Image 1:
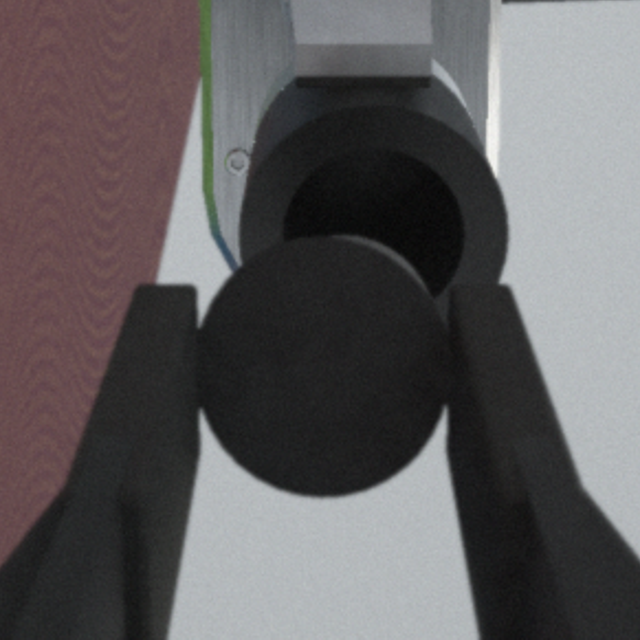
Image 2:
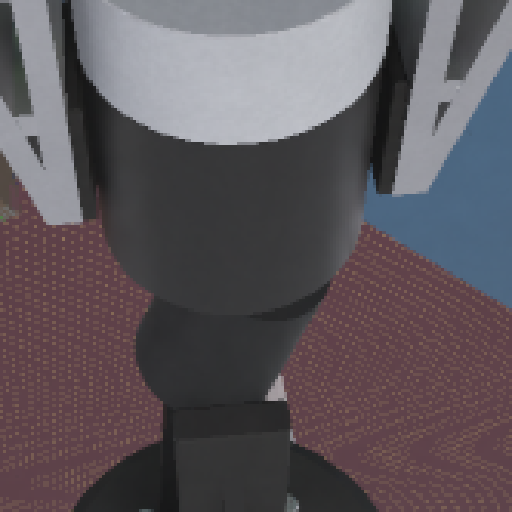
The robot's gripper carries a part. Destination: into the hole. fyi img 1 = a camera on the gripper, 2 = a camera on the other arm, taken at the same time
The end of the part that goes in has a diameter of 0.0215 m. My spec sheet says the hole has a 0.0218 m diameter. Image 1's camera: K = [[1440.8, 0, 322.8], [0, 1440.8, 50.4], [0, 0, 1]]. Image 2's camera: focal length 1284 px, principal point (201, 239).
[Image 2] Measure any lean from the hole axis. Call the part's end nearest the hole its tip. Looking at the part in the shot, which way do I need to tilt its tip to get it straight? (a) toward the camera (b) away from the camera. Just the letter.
b
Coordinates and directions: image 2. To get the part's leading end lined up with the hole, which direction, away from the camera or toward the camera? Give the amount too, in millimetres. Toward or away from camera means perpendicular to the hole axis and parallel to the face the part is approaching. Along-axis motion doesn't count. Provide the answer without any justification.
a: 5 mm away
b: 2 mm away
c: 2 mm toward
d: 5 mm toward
d
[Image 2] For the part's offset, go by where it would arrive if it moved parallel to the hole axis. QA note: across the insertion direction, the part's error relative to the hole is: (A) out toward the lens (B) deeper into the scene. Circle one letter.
B
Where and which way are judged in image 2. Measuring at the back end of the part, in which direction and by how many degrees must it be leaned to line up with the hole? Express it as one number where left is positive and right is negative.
-16°
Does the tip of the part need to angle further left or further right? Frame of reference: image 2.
Further left
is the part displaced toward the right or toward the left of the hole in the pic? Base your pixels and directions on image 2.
toward the right
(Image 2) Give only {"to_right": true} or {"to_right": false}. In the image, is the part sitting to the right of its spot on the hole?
{"to_right": true}
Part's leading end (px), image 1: (342, 329)
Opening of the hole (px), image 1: (373, 236)
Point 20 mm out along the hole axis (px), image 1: (380, 297)
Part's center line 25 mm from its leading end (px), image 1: (325, 359)
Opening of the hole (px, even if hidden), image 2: (231, 204)
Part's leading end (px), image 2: (262, 255)
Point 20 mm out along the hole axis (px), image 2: (231, 294)
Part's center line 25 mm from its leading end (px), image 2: (213, 340)
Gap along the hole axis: 17 mm
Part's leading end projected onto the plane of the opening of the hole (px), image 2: (265, 176)
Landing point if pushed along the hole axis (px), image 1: (340, 273)
